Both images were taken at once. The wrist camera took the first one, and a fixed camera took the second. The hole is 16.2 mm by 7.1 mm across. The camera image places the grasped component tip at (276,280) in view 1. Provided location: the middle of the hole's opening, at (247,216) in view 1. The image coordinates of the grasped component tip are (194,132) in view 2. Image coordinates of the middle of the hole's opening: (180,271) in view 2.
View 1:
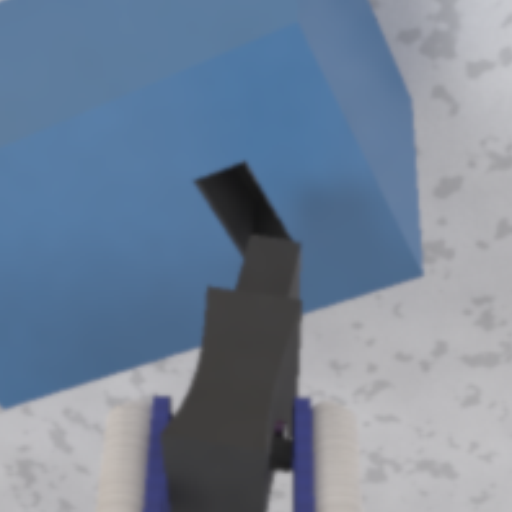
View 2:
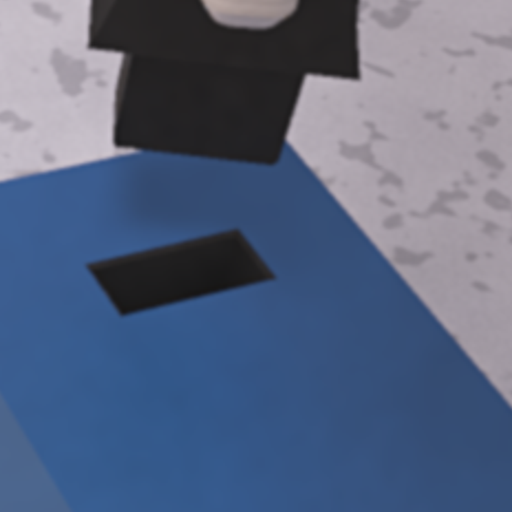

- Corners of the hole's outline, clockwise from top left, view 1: (197,181), (243,164), (294,248), (250,264)
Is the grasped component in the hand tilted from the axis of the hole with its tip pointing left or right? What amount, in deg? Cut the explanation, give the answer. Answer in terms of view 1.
Right, 9°
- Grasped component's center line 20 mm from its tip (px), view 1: (245,395)
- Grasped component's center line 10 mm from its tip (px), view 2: (214,55)
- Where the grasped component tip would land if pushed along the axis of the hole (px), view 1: (279,214)
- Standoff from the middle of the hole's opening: 14 mm
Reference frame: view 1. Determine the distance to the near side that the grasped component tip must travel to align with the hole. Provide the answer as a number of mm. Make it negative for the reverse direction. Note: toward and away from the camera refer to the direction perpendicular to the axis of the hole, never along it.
-1
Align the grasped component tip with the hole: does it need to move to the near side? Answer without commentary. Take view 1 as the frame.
No
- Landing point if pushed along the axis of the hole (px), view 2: (174,241)
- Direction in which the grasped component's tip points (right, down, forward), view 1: [0.19, -0.80, 0.57]
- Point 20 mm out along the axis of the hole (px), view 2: (212,106)
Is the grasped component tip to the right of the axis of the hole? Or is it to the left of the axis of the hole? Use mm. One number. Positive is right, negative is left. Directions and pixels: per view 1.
4
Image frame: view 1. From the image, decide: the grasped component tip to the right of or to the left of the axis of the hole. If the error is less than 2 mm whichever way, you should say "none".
Right
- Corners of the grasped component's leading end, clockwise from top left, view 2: (117,99), (271,117), (272,165), (115,147)
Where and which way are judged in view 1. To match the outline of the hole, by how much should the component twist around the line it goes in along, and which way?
Anticlockwise, 27°.
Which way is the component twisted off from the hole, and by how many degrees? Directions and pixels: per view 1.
Clockwise, 27°
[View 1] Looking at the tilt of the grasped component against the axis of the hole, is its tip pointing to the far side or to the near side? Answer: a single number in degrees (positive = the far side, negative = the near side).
-3
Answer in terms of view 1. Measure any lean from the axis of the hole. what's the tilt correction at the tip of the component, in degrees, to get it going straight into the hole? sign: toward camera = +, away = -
-3°
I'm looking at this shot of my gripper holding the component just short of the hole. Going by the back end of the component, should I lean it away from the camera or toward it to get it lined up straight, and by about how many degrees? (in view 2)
Away from the camera, 8°
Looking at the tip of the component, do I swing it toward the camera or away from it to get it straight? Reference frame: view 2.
Toward
